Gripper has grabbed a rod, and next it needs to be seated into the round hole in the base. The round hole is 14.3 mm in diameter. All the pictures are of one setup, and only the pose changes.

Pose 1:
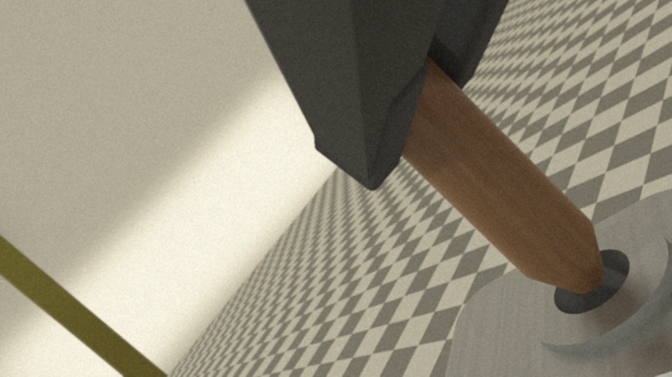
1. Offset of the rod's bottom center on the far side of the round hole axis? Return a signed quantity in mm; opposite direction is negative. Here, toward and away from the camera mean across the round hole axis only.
0.0

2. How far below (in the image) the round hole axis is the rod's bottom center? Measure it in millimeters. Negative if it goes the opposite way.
0.0

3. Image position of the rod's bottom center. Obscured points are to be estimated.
(589, 280)

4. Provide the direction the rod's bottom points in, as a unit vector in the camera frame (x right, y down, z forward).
[0.72, 0.68, 0.11]

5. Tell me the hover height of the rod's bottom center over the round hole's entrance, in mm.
0.1

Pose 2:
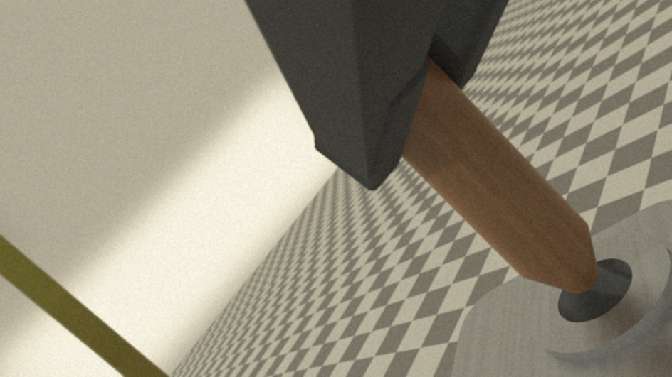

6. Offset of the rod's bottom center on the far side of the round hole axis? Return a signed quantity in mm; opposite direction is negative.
+0.1

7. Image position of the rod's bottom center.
(583, 280)

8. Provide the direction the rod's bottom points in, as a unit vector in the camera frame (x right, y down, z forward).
[0.71, 0.68, 0.15]

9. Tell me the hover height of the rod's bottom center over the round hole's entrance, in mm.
2.5

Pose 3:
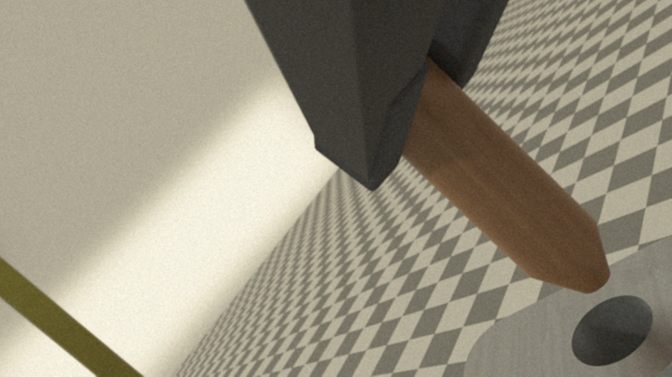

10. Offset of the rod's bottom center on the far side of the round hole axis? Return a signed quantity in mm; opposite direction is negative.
+3.7

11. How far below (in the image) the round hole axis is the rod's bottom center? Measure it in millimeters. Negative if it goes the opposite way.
-4.0

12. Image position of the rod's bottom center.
(594, 280)

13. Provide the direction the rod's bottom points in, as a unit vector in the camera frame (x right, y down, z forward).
[0.73, 0.68, 0.08]

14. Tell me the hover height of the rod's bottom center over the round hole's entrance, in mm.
6.0

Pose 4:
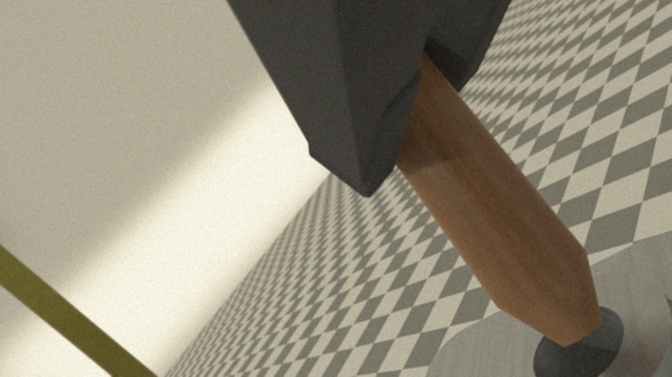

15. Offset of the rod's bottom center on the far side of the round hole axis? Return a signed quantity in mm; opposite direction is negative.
-3.8

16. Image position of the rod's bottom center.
(582, 334)

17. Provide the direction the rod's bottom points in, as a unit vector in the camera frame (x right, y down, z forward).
[0.51, 0.79, -0.35]

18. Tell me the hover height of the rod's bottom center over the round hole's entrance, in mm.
3.3

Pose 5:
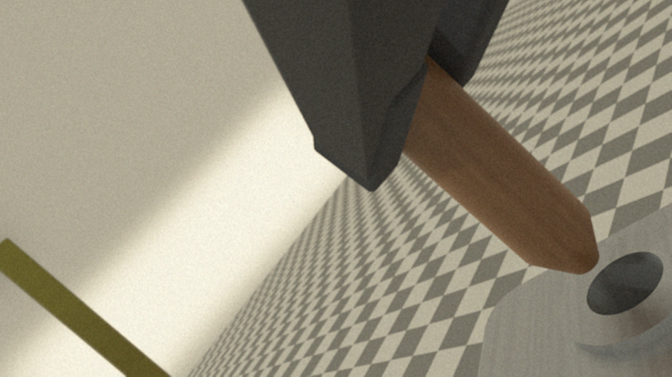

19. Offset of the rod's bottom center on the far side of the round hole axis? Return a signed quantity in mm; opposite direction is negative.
+3.5

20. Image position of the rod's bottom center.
(584, 261)

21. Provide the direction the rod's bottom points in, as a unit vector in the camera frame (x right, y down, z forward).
[0.75, 0.62, 0.23]

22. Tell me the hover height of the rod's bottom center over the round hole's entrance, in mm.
5.6

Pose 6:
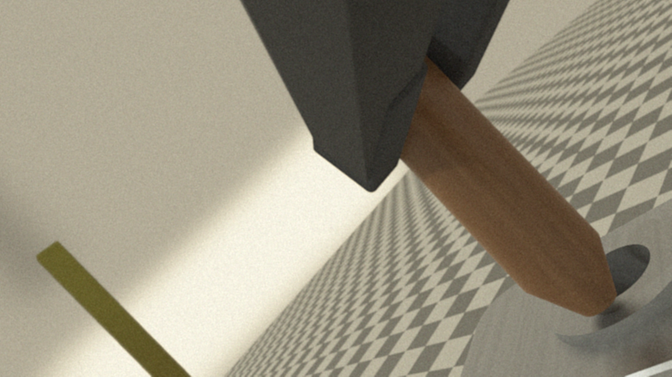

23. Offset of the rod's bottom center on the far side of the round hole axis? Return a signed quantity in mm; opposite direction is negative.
-8.0

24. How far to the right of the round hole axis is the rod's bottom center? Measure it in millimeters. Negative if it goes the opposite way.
-4.2

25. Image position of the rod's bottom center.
(599, 303)

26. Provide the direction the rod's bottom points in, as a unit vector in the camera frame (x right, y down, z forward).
[0.67, 0.74, -0.10]

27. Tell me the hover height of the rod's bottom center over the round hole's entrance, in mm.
1.4

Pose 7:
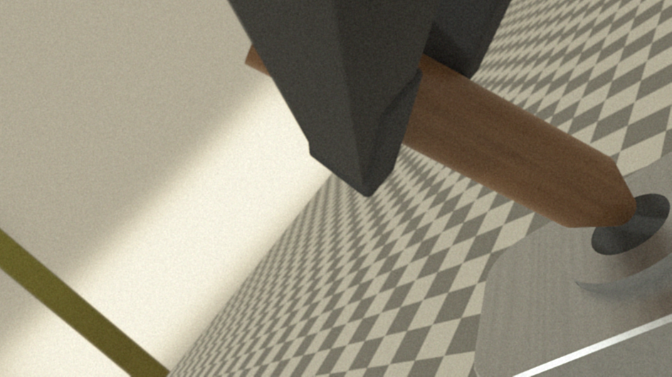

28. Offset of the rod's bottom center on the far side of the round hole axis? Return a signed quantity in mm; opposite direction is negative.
+2.8

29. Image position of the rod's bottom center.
(622, 211)

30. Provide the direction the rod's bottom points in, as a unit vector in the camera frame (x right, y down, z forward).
[0.89, 0.42, 0.19]

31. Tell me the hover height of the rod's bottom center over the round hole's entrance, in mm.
1.1
